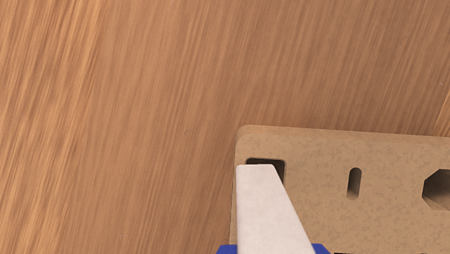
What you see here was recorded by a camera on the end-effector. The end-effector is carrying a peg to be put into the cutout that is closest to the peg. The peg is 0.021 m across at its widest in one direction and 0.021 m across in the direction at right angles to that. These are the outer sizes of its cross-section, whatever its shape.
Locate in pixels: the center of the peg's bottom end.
(255, 183)

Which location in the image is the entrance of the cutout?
(264, 178)

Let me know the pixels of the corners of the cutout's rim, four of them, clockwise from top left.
(246, 158), (285, 160), (282, 197), (243, 195)

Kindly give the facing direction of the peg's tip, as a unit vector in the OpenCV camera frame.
[0.02, -0.15, 0.99]

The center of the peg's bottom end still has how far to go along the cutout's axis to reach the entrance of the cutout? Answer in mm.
1 mm

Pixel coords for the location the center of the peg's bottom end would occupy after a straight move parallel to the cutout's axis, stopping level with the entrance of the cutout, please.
(255, 182)

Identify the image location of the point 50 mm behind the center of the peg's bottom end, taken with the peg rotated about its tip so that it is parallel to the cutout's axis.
(265, 231)

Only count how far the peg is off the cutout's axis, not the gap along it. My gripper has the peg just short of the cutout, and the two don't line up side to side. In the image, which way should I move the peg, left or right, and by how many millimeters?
Right, 5 mm

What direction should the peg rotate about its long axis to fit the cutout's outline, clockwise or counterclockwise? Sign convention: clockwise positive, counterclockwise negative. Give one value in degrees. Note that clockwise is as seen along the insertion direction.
5

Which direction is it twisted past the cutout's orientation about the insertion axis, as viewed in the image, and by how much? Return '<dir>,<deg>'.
counterclockwise,5
